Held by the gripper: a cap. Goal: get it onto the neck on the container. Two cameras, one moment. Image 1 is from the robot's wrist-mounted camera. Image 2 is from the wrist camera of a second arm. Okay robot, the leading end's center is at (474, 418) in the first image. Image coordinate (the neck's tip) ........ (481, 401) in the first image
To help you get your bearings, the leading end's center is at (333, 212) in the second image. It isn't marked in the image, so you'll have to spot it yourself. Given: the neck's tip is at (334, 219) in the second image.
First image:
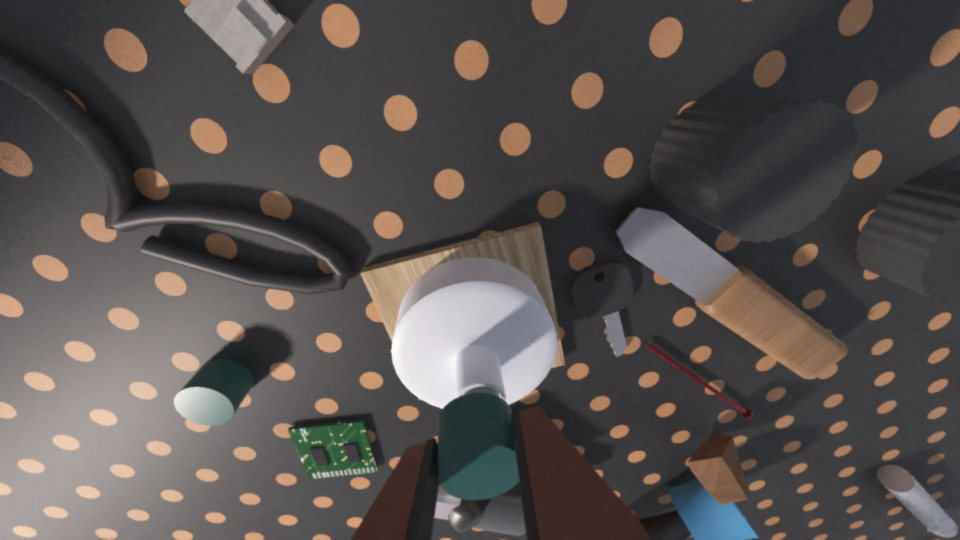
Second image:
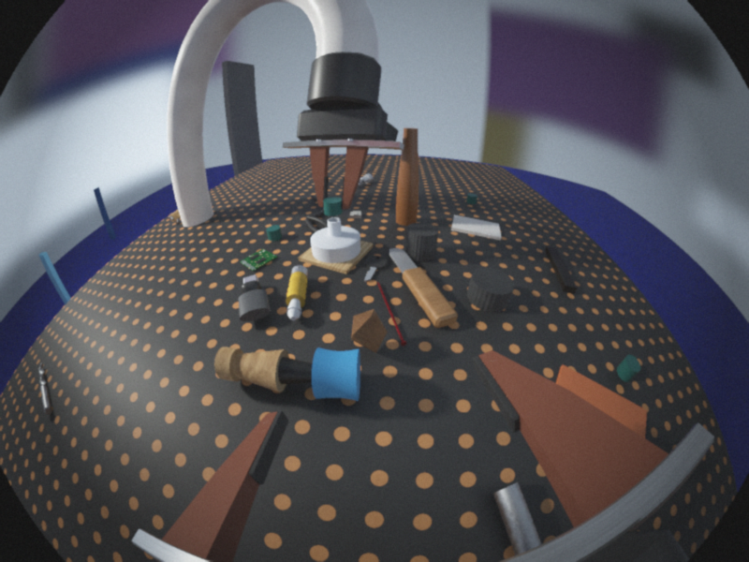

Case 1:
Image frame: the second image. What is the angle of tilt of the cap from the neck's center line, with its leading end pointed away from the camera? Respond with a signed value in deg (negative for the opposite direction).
2
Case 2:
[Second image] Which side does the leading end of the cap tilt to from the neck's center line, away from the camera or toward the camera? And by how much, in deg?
Away, 2 degrees
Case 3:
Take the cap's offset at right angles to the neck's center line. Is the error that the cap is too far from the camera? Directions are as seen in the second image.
Yes
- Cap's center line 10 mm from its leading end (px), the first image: (479, 456)
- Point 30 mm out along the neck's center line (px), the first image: (494, 524)
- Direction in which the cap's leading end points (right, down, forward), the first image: [-0.12, -0.45, 0.88]
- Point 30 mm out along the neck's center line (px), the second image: (331, 192)
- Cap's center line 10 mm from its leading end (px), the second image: (333, 203)
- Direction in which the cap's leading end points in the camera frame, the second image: [-0.03, 0.79, 0.62]
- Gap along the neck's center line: 6.9 mm
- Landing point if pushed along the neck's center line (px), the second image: (333, 218)
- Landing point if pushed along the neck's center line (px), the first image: (473, 397)
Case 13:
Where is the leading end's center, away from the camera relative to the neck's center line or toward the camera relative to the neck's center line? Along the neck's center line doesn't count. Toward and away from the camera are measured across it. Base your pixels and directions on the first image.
Toward
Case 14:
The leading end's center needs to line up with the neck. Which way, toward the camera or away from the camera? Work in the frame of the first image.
Away
